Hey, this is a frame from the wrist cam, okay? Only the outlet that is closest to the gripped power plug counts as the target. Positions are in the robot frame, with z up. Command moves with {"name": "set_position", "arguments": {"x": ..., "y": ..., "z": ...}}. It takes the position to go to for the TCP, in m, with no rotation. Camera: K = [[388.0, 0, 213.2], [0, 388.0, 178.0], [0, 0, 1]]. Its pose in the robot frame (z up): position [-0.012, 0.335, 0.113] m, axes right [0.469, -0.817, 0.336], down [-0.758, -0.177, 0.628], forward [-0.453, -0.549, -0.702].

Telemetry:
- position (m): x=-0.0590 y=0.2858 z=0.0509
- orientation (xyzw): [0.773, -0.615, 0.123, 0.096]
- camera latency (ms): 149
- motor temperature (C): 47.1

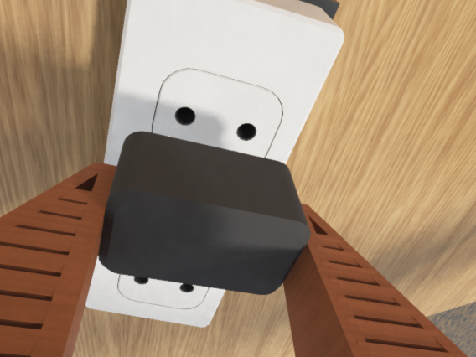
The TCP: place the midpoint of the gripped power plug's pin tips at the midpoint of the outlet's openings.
{"name": "set_position", "arguments": {"x": -0.0538, "y": 0.2804, "z": 0.0436}}
